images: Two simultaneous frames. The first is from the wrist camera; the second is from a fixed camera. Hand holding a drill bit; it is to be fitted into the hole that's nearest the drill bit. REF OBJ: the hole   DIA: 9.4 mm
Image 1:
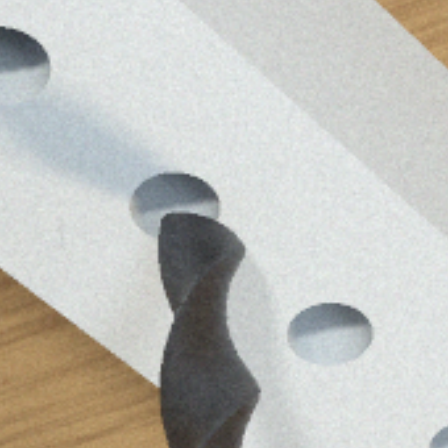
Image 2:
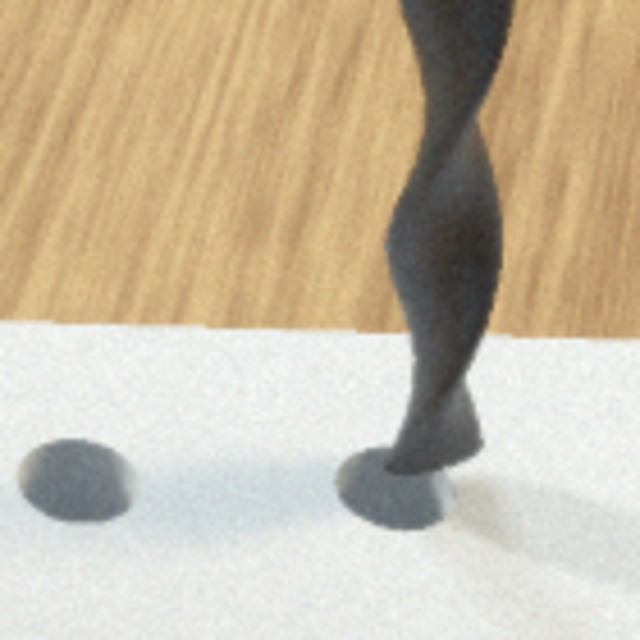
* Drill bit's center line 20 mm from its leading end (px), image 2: (444, 226)
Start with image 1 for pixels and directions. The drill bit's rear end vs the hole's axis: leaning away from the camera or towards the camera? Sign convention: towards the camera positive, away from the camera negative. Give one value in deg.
+10
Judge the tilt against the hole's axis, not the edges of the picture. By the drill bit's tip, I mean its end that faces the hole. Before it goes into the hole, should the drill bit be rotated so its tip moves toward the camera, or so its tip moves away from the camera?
It should be rotated so its tip moves toward the camera.
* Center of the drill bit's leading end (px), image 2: (434, 455)
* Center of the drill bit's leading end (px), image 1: (201, 233)
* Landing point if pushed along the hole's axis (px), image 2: (429, 479)
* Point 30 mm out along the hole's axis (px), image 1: (163, 438)
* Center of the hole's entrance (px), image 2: (395, 488)
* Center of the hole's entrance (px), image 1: (175, 207)
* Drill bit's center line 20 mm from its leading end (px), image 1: (207, 353)
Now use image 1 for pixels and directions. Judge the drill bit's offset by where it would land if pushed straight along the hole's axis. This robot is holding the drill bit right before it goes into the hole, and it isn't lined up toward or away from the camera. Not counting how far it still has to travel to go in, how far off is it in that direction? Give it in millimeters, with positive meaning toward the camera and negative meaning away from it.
-1 mm
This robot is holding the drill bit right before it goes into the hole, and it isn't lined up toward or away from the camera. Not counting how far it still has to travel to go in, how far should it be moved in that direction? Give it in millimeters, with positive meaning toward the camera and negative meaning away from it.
+1 mm
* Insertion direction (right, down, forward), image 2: [-0.14, 0.86, 0.49]
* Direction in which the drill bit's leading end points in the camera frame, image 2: [-0.03, 0.93, 0.36]
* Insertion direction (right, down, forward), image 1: [0.00, -0.50, 0.86]
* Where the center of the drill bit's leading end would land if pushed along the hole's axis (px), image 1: (201, 217)
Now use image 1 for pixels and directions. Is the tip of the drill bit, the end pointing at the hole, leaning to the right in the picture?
No
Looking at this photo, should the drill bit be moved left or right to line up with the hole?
It should be moved left.
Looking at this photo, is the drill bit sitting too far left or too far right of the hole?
It's sitting too far right.
